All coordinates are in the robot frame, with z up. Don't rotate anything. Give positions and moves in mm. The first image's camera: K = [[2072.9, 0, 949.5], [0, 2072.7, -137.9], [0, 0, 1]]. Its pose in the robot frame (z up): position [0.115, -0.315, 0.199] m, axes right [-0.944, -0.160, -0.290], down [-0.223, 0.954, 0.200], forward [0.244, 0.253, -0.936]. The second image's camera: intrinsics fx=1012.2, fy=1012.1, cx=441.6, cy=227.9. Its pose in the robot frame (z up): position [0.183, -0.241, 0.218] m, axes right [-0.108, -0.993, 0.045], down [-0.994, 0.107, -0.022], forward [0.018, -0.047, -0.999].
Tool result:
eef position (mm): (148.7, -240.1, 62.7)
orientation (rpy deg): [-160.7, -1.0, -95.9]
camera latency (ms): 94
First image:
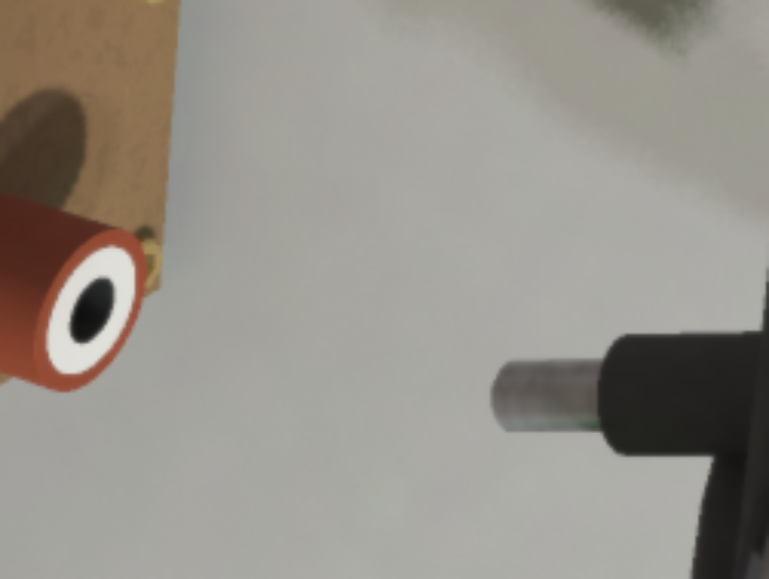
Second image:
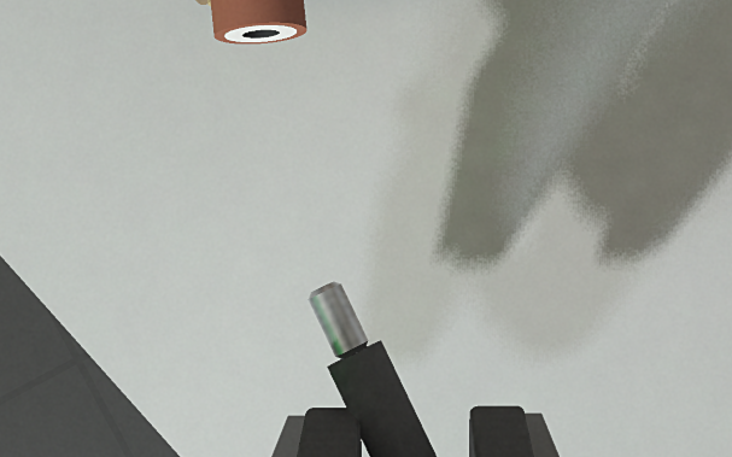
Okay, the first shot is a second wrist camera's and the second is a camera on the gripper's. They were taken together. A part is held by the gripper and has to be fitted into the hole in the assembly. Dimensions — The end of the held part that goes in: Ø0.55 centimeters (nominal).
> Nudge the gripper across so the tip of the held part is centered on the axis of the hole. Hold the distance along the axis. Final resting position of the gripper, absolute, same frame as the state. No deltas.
(148.7, -234.8, 61.0)
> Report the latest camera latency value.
94 ms
